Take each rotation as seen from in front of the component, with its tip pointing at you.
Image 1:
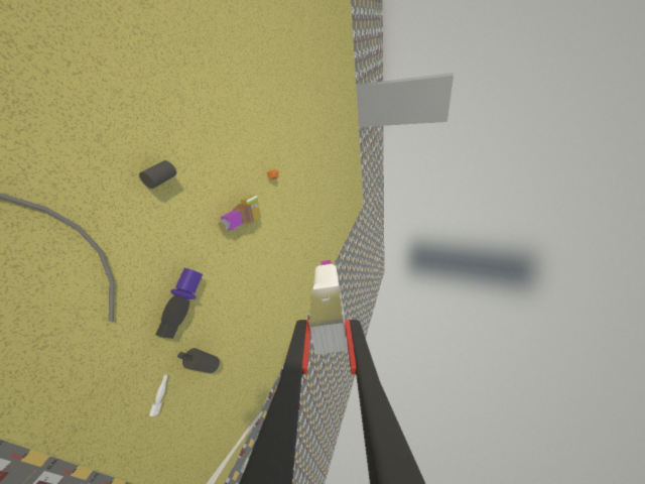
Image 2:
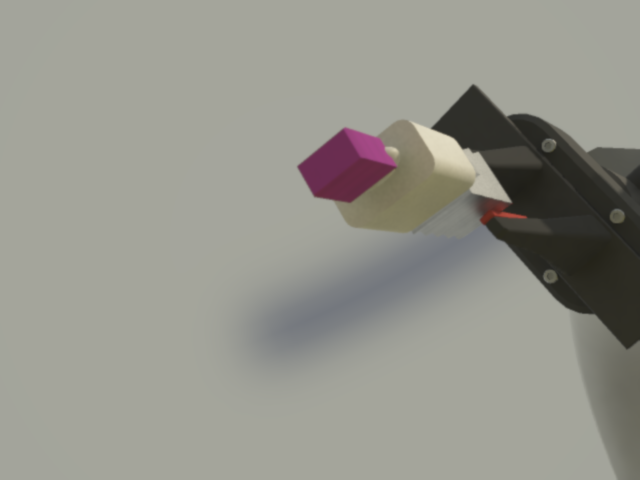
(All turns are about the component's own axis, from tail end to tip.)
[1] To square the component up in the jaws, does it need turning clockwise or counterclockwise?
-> Counterclockwise
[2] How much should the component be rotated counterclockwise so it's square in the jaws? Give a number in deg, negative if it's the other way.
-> 9
